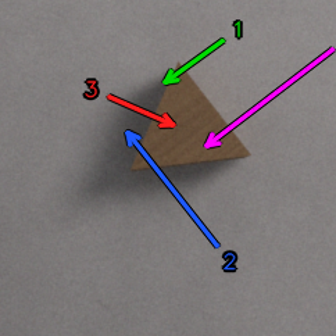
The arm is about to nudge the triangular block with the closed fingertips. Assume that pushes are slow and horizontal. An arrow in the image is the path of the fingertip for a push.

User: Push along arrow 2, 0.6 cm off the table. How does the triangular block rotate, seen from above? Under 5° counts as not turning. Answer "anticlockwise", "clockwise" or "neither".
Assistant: clockwise
